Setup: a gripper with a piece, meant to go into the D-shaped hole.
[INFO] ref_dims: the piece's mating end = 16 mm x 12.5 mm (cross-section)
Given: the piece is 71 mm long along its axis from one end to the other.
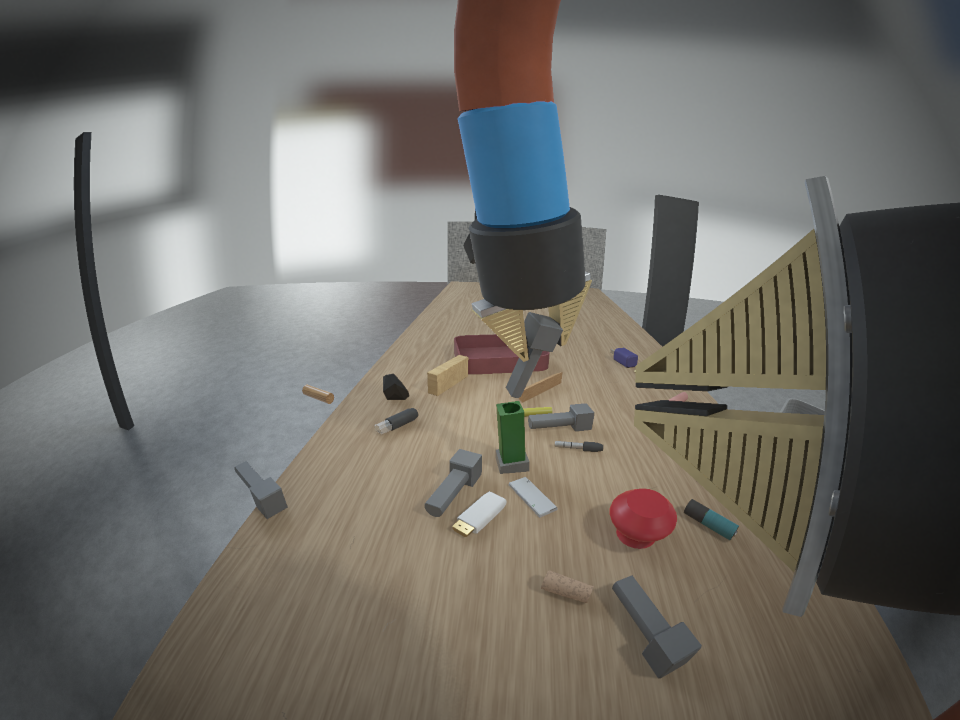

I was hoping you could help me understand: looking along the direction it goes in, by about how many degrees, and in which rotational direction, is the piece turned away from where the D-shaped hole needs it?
13.3° counterclockwise
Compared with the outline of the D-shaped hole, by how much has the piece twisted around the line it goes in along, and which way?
Anticlockwise, 13.3°.
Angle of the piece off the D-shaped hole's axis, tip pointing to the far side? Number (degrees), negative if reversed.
+3.7
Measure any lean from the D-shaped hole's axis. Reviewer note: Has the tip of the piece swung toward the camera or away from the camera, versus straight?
The tip has swung 3.7° away from the camera.
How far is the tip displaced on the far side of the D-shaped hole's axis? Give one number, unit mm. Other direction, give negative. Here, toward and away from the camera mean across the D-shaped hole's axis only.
+3.9
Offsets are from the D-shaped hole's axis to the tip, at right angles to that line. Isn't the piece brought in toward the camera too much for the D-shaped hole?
No
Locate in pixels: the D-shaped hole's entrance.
(509, 408)
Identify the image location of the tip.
(512, 392)
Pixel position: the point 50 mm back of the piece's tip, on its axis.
(535, 343)
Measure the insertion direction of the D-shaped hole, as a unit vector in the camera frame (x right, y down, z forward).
[0.08, 0.92, 0.38]
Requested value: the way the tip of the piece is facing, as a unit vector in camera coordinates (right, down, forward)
[-0.34, 0.84, 0.43]
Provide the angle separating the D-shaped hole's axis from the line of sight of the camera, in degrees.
60.3°
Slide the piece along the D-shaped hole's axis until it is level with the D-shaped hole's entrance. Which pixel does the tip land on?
(513, 405)
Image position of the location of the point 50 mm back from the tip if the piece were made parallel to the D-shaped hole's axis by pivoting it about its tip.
(509, 338)
